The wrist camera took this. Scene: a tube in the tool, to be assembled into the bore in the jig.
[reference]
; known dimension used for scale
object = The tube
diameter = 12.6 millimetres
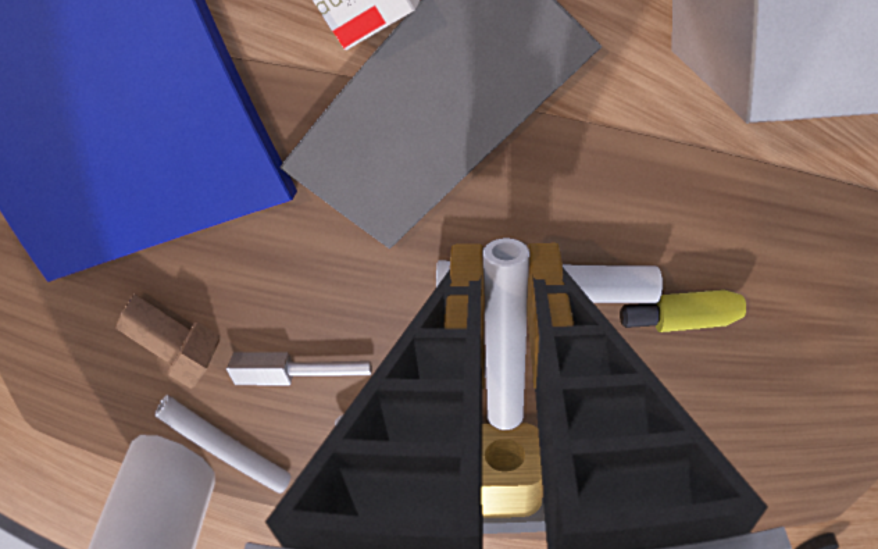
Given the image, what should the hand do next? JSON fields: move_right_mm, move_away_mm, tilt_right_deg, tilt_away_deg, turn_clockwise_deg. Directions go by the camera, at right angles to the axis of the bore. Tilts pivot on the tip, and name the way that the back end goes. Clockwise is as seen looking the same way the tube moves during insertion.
{"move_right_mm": 0.0, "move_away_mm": -0.2, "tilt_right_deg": 1, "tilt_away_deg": 2, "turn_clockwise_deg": 0}
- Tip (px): x=505, y=415
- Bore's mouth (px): x=504, y=454
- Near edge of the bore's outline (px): x=504, y=471
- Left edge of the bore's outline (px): x=484, y=454
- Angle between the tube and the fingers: 88.1°
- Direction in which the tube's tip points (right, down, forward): [0.00, 0.86, 0.51]
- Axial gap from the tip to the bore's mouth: 26.3 mm
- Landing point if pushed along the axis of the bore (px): x=504, y=454
